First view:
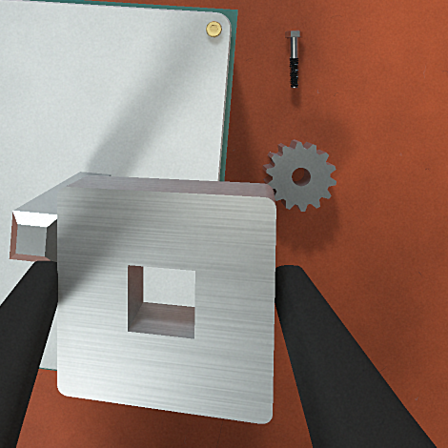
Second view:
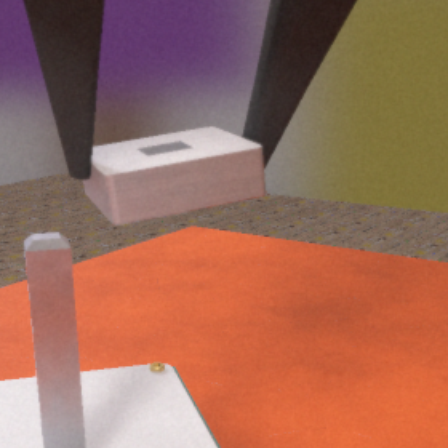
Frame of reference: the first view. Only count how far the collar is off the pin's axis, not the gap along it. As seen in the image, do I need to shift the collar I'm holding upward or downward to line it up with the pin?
upward

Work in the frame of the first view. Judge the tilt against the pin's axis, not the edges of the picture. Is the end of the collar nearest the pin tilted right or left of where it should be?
right

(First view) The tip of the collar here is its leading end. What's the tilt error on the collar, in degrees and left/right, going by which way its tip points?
7° right

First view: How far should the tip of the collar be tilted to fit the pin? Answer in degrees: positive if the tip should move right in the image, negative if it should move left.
-7°

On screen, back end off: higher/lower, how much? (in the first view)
Lower, 2°

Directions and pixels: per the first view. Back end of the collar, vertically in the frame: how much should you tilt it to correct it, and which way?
2°, up

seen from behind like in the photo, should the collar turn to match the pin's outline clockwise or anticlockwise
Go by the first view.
clockwise

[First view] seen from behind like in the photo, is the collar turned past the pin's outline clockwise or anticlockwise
anticlockwise

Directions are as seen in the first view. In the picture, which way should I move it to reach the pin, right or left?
left

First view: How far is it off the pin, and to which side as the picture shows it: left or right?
29 mm to the right
